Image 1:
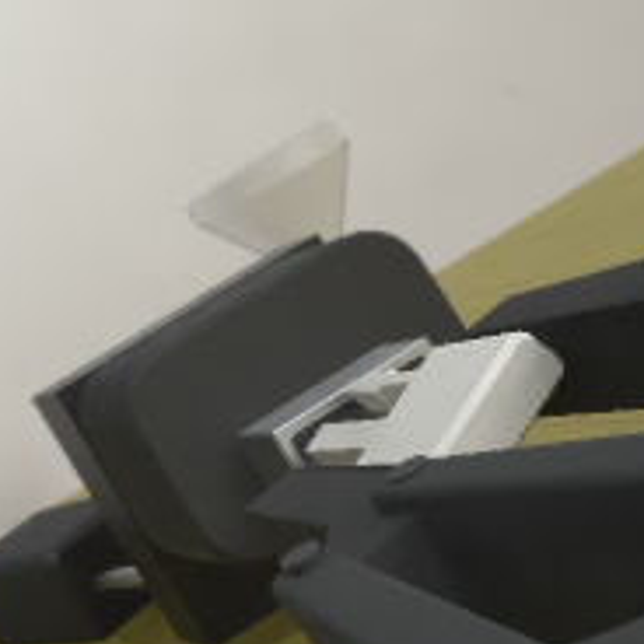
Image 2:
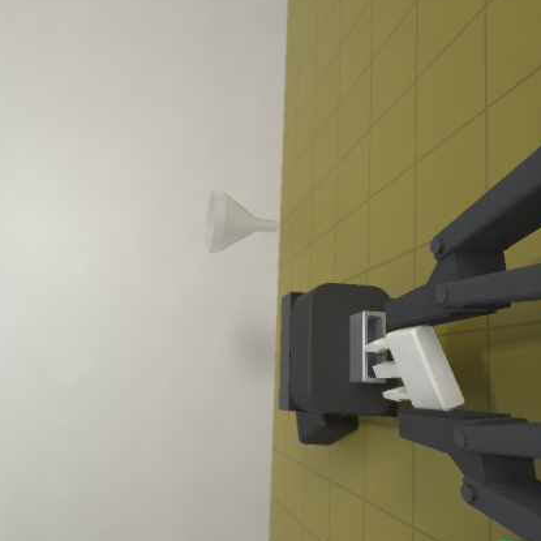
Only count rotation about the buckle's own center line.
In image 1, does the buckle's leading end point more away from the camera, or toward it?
Away

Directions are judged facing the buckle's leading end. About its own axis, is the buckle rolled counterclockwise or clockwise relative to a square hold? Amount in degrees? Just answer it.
16 degrees clockwise

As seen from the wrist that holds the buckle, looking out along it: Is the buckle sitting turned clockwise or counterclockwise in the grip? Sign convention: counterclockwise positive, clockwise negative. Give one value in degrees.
+16

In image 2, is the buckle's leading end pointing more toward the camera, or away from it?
Away
